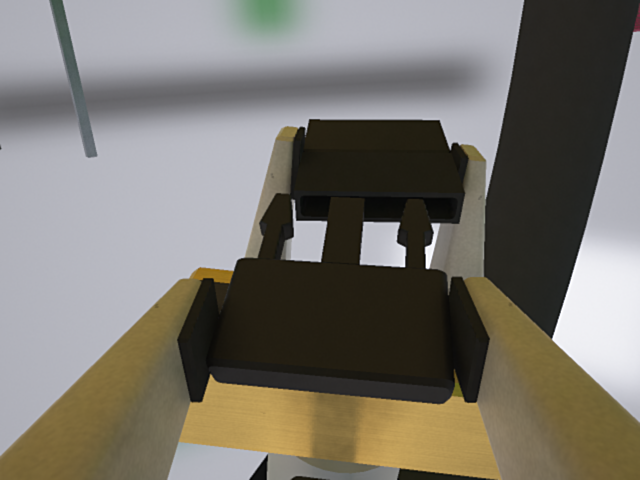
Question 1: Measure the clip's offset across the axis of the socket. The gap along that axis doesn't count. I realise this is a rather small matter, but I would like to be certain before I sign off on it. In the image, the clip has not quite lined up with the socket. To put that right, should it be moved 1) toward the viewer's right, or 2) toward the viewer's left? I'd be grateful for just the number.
1

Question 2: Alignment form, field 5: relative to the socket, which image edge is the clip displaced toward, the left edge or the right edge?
Left edge

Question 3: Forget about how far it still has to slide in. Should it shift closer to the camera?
No

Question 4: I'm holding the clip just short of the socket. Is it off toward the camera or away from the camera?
It's off toward the camera.

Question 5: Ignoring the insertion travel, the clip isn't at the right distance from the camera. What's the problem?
It's too close to the camera.

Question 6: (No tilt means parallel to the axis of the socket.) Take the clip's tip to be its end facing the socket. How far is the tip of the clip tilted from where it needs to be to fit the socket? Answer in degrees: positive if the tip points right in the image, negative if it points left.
+4°

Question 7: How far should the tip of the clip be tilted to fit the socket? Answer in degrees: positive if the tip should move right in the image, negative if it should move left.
-4°

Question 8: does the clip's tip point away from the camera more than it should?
no

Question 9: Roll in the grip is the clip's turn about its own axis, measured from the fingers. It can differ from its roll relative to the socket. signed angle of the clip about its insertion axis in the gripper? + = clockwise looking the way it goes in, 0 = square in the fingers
-2°
